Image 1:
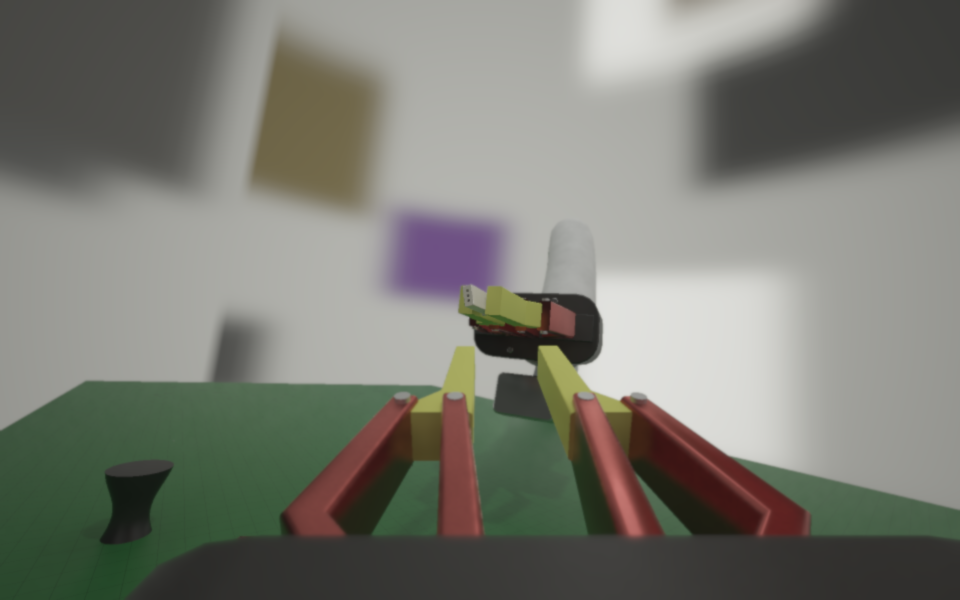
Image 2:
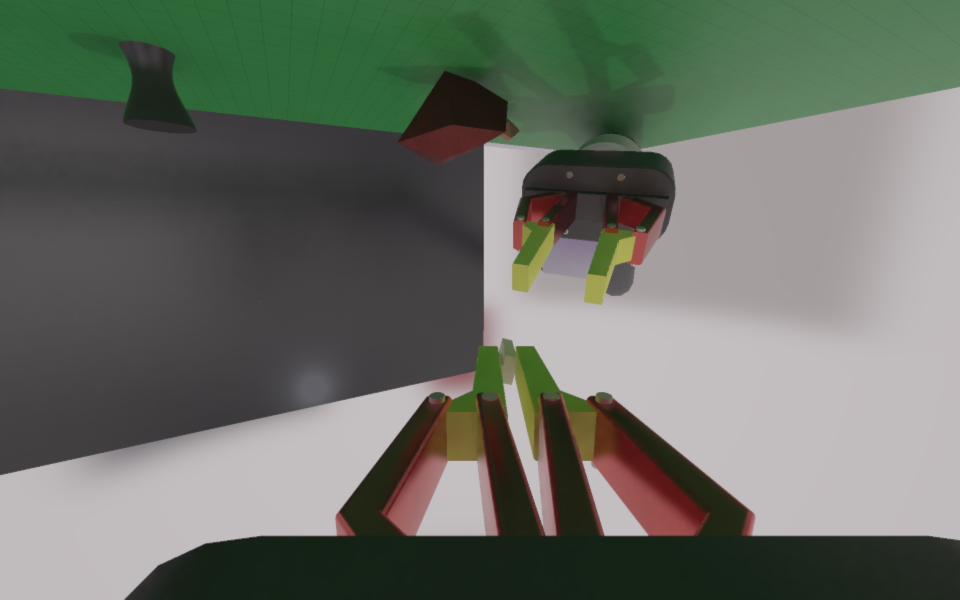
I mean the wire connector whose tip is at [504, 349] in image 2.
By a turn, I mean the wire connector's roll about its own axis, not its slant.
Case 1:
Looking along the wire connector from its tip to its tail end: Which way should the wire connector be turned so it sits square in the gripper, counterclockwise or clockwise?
Clockwise
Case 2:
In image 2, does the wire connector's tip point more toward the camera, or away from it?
Away
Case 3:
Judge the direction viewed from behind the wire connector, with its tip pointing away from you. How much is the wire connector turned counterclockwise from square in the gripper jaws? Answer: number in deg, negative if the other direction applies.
-14
